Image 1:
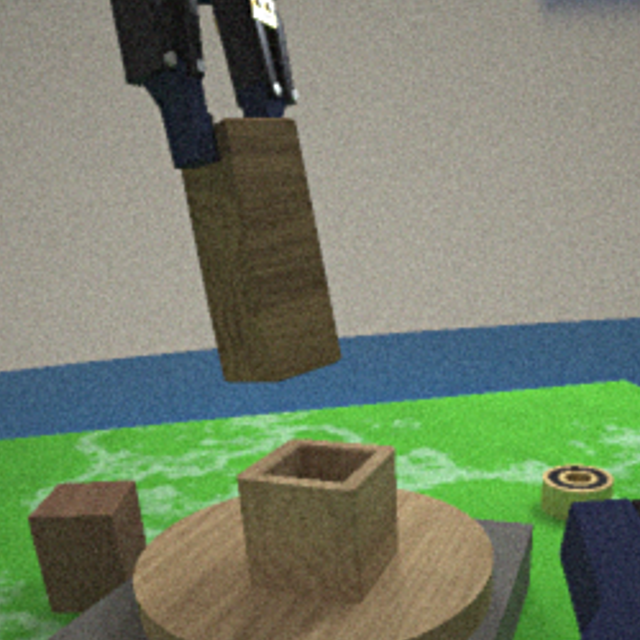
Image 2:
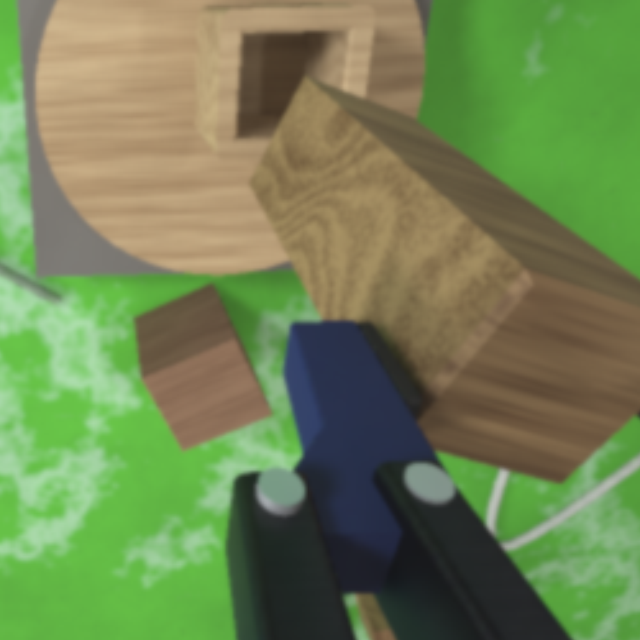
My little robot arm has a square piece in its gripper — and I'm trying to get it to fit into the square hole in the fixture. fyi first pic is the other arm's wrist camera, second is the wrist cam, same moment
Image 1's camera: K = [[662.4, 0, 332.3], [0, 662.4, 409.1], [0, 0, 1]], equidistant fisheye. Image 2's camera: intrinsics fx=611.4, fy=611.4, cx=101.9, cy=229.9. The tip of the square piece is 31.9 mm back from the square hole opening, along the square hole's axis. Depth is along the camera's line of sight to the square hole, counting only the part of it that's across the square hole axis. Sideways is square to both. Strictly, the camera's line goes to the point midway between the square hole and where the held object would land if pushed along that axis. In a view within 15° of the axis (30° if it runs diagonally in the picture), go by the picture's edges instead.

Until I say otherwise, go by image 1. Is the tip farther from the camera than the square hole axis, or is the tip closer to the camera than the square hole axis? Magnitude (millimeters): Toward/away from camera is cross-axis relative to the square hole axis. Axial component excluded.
farther, 5 mm

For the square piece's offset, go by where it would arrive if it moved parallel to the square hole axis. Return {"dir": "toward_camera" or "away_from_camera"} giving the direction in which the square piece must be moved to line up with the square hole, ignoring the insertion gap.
{"dir": "toward_camera"}

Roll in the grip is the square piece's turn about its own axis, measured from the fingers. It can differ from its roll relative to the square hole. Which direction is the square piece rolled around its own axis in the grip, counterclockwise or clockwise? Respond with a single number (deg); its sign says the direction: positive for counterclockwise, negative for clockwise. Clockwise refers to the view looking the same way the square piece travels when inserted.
-21.2

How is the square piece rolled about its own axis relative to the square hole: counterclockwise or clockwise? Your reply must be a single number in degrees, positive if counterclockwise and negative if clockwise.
-21.2

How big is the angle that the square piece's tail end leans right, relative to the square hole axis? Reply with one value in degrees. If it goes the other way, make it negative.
-7.0

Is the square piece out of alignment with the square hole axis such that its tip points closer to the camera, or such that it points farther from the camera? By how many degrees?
closer, 3.7°

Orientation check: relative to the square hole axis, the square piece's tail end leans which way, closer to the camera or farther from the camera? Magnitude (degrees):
farther, 3.7°

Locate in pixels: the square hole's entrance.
(318, 461)

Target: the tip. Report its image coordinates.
(283, 372)

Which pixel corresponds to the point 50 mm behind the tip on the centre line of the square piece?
(254, 231)

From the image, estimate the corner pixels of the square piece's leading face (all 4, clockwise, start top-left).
(229, 383), (287, 364), (337, 362), (278, 382)

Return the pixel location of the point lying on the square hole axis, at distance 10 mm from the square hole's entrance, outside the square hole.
(316, 434)

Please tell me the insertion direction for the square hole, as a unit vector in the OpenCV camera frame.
[0.06, 0.96, 0.27]

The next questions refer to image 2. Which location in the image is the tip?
(326, 149)

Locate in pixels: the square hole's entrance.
(292, 86)

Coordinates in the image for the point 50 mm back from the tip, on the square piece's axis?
(418, 250)

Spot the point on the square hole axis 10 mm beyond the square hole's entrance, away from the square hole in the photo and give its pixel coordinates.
(303, 91)

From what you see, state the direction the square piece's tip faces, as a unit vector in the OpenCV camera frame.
[-0.02, -0.49, 0.87]

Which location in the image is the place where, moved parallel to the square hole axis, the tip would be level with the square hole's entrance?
(288, 123)

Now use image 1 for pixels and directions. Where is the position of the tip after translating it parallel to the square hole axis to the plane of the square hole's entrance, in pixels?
(290, 458)

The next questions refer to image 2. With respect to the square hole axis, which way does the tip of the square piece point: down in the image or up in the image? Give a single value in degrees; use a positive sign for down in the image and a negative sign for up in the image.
-6.9
